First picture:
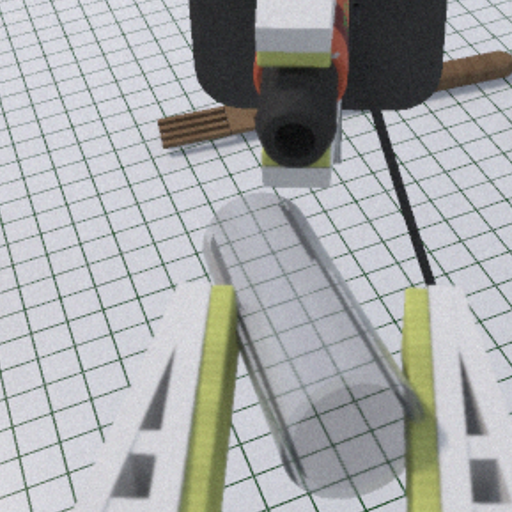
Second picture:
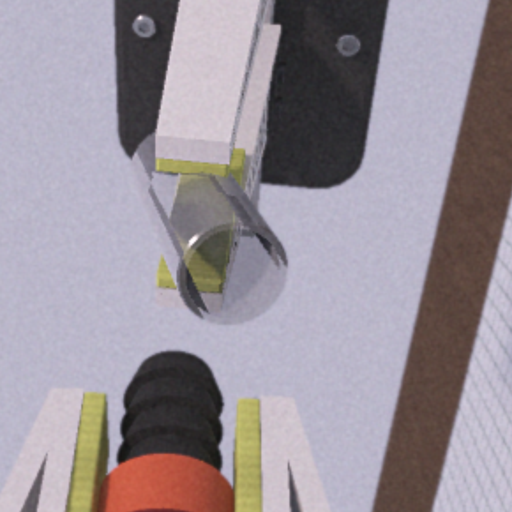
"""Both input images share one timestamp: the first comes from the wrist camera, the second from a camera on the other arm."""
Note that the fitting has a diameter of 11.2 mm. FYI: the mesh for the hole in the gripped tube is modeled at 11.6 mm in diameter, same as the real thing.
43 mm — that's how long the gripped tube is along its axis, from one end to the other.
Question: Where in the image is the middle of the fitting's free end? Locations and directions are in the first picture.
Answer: (294, 141)
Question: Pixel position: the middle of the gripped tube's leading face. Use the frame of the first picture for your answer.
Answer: (256, 242)
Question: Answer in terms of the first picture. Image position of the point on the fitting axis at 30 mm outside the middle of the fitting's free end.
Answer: (281, 287)
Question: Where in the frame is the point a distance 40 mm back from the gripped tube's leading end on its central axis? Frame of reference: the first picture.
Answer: (345, 420)
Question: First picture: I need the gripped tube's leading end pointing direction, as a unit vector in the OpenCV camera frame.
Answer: [-0.28, -0.43, 0.86]
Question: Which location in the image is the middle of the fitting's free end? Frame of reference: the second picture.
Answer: (175, 378)
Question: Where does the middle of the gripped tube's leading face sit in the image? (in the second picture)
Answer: (233, 274)
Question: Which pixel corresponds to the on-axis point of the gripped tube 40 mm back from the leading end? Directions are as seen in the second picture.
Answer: (177, 175)
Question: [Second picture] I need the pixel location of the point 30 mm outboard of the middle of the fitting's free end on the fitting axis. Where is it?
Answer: (185, 220)
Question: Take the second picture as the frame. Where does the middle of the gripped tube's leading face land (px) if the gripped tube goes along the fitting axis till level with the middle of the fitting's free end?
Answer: (232, 353)
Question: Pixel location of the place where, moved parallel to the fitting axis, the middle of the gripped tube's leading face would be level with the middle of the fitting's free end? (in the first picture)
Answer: (264, 180)
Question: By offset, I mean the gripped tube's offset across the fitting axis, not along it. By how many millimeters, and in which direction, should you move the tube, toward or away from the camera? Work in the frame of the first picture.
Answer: 6.8 mm toward the camera
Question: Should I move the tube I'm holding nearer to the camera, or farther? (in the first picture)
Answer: I should move it nearer.
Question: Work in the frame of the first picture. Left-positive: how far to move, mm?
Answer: -3.5 mm
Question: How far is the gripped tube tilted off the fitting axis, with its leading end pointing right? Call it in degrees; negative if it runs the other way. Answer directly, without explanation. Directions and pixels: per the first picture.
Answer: -15
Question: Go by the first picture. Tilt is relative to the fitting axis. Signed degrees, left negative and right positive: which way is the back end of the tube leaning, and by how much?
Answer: +15°
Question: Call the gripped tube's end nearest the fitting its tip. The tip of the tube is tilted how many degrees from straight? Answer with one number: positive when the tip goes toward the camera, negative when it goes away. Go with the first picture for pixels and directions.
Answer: -14°
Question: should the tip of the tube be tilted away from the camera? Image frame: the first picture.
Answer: no
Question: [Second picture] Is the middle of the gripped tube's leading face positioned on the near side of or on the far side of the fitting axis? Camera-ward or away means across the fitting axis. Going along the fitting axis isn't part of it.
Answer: Near side
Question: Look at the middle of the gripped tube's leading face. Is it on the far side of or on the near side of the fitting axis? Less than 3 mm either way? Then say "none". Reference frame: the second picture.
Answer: Near side
